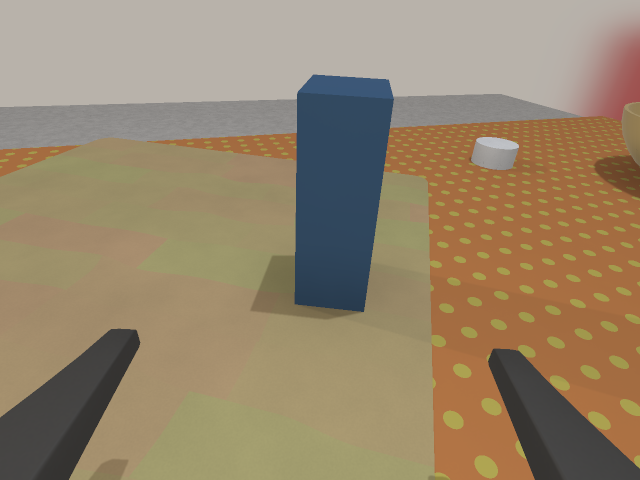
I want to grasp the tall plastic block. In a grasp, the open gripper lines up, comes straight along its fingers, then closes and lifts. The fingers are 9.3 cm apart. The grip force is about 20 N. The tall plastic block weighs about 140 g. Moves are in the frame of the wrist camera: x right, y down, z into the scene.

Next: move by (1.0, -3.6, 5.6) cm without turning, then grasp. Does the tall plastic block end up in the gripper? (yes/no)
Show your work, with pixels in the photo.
Open fingertips: (227, 214) and (452, 226)
Their height above the table: 5.2 cm
Way in: clear.
Between the pads: nothing. They close 0.3 cm short of it.
Answer: no

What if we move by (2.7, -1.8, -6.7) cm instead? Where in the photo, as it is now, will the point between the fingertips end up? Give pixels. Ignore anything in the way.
(610, 359)

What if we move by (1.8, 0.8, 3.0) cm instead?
(368, 344)

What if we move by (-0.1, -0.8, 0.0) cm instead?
(309, 315)

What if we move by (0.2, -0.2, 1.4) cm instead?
(321, 324)

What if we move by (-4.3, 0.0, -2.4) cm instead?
(97, 379)

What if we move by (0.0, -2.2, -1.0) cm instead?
(313, 266)
